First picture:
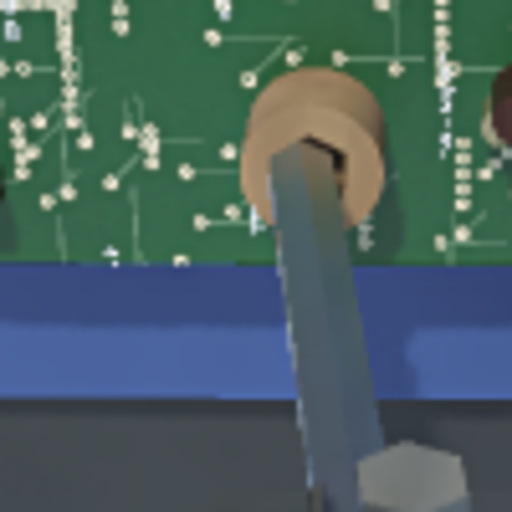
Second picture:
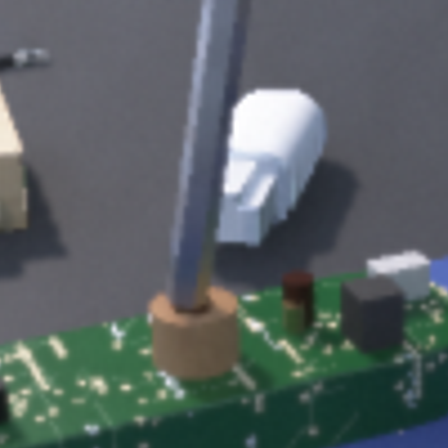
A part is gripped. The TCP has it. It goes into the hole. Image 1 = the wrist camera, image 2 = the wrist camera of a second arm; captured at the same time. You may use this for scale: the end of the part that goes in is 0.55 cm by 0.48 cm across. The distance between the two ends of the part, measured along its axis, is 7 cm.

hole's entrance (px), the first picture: (311, 173)
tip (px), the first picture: (299, 169)
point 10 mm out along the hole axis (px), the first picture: (303, 230)
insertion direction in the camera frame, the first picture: [0.04, -0.51, 0.86]
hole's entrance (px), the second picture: (193, 304)
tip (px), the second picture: (185, 300)
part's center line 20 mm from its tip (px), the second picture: (205, 157)
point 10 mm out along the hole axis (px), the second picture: (189, 232)
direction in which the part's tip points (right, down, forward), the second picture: [-0.18, 0.88, 0.45]
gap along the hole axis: 1 mm
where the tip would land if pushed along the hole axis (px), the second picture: (185, 304)
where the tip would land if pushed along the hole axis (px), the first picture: (299, 166)
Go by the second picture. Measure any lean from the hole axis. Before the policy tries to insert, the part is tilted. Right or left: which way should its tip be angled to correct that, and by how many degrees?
Right, 10 degrees
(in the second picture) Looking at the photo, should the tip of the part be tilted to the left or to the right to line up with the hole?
To the right.
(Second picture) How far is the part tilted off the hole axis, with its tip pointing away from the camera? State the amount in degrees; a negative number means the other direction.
4
